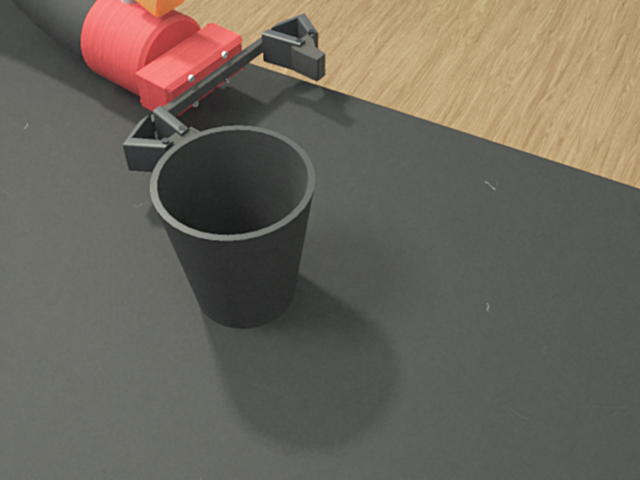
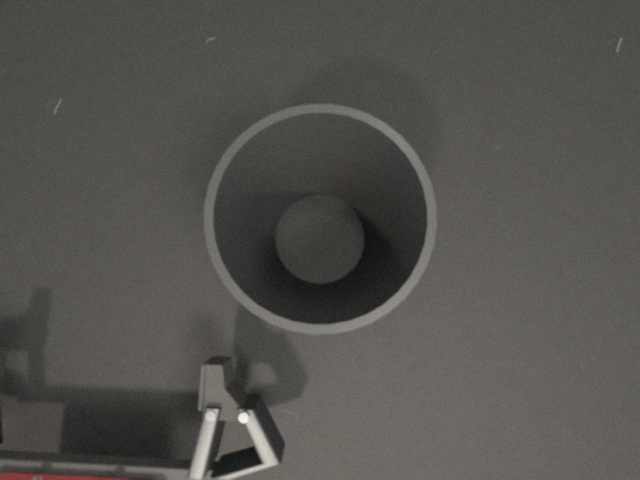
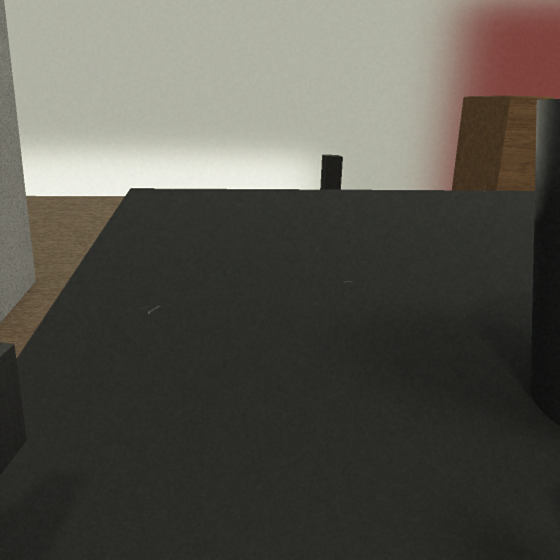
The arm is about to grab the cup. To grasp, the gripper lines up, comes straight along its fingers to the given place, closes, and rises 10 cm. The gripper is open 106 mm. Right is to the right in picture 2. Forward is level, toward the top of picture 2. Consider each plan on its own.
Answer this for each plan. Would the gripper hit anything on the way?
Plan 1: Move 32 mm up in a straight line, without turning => No
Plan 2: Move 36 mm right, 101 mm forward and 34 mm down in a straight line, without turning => Yes
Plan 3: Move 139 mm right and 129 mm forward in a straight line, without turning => Yes
